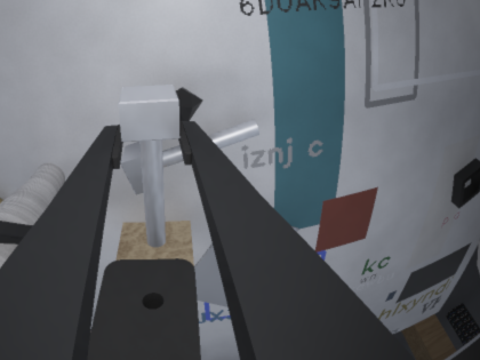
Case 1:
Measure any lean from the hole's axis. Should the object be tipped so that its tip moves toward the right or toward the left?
Its tip should move toward the right.
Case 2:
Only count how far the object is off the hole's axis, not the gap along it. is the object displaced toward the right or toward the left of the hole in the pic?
toward the right
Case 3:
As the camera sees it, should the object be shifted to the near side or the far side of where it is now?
the near side
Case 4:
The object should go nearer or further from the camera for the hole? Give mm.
Nearer, 26.0 mm.
